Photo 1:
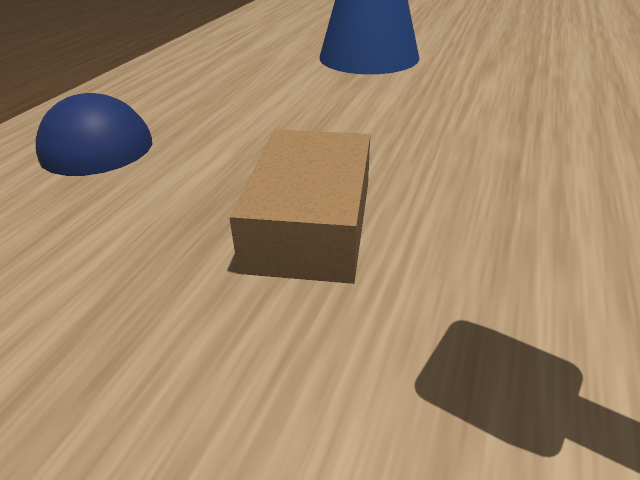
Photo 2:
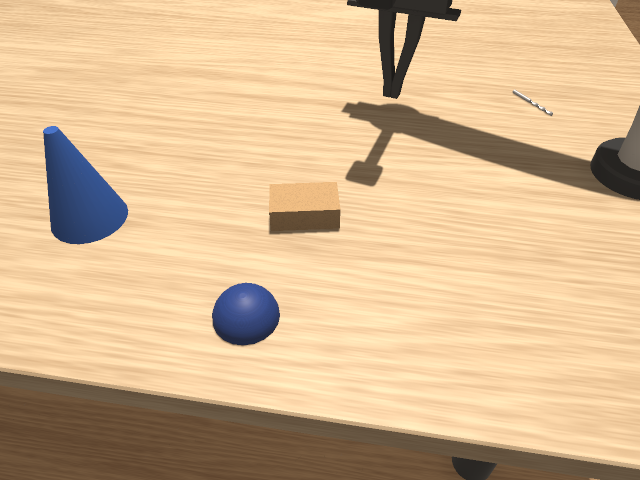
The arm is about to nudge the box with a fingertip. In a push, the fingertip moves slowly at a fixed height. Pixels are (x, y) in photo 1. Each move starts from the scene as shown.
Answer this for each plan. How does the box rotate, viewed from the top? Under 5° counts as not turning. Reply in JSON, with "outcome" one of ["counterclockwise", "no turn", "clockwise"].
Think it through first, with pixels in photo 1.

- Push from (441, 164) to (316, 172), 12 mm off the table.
Center of mass: (309, 198)
Looking along the push, its line passes 20 mm right of the center of mass.
Pushing on the right turns it counterclockwise.
Answer: {"outcome": "counterclockwise"}

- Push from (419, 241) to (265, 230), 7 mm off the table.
Center of mass: (309, 198)
Looking along the push, its line passes 16 mm left of the center of mass.
Pushing on the left turns it clockwise.
Answer: {"outcome": "clockwise"}

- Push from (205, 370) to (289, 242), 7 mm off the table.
Center of mass: (309, 198)
The line of the push goes through the center of mass.
That leaves almost no lever to turn it.
Answer: {"outcome": "no turn"}
